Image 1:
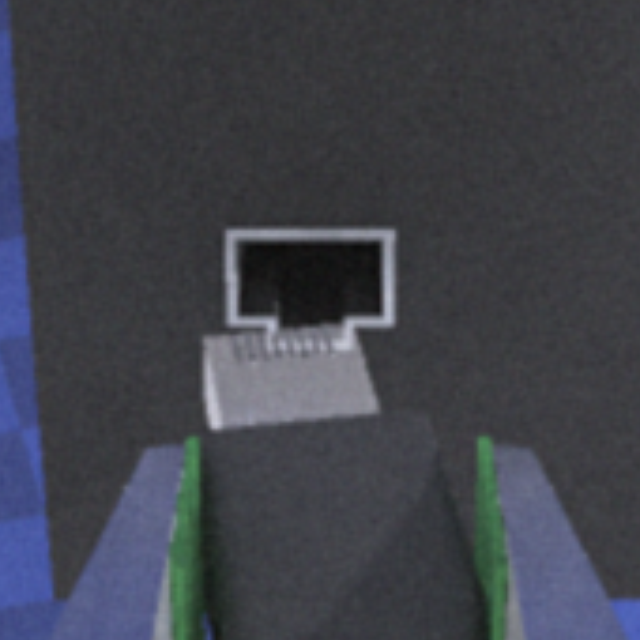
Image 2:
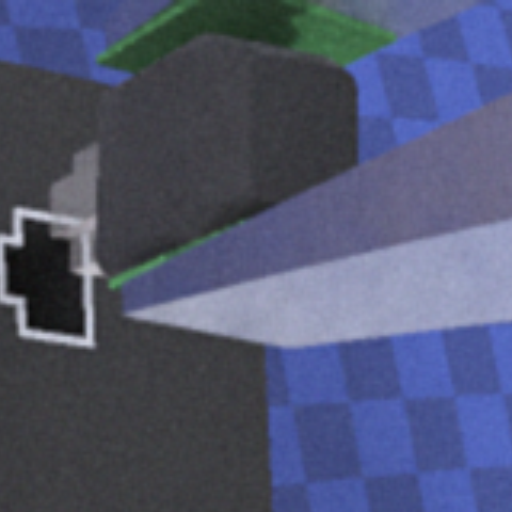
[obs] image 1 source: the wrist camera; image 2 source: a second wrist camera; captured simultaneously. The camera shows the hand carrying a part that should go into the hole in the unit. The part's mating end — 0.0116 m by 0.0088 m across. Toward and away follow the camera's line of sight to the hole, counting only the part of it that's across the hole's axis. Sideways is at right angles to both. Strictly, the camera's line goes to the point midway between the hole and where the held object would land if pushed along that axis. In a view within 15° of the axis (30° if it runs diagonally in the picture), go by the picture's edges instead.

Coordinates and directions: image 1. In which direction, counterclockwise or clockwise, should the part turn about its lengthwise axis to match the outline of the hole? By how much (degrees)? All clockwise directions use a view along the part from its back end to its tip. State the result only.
0 degrees

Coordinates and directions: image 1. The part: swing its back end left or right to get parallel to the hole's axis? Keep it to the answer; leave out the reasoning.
Left

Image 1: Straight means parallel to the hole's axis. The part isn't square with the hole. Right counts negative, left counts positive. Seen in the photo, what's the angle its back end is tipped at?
-10°

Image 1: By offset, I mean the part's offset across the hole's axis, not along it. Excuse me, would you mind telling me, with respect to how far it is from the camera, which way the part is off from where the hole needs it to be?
Too far from the camera

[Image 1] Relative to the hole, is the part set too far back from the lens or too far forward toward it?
Too far back from the lens, 1.8 mm.

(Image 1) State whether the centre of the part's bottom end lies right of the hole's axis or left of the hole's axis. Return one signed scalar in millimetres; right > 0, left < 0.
-2.2

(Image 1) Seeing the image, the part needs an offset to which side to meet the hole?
The right

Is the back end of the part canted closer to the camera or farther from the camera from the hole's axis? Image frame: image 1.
Farther
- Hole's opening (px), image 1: (310, 277)
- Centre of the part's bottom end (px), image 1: (278, 362)
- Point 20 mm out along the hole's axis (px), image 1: (306, 389)
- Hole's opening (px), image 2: (53, 277)
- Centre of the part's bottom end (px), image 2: (102, 217)
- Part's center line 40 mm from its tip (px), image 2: (299, 136)
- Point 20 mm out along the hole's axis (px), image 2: (164, 219)
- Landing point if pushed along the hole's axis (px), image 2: (38, 253)
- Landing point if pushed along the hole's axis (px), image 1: (282, 296)

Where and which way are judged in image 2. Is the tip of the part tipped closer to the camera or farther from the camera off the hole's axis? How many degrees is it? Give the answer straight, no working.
Farther, 14 degrees

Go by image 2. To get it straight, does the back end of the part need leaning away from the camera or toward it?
Away from the camera
